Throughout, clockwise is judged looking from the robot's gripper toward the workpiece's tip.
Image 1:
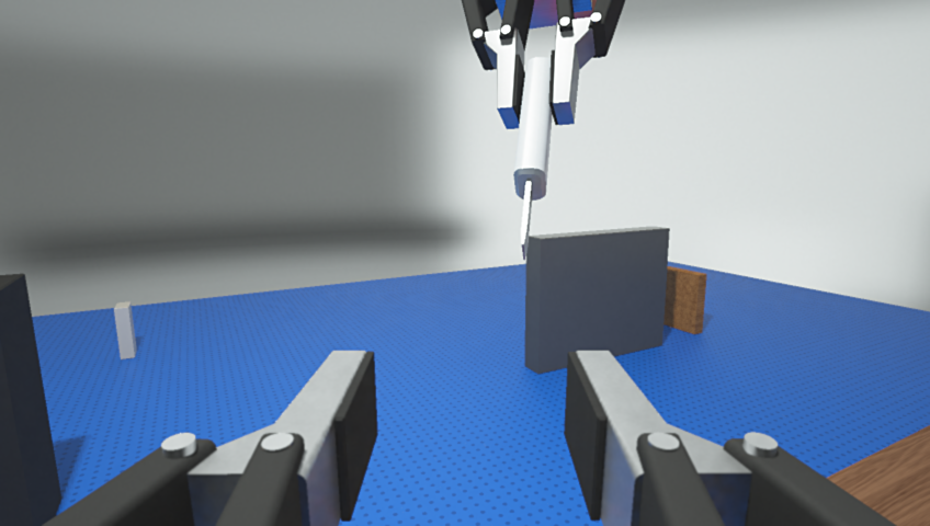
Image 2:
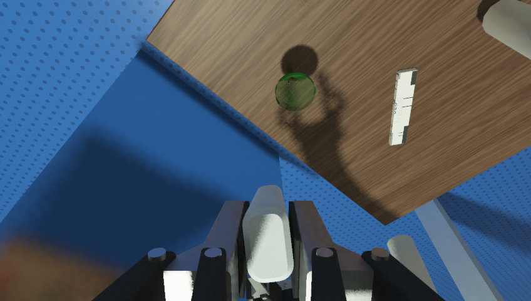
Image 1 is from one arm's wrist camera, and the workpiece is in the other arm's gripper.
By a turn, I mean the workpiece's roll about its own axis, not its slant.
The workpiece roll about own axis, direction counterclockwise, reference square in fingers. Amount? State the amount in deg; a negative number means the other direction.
6.8
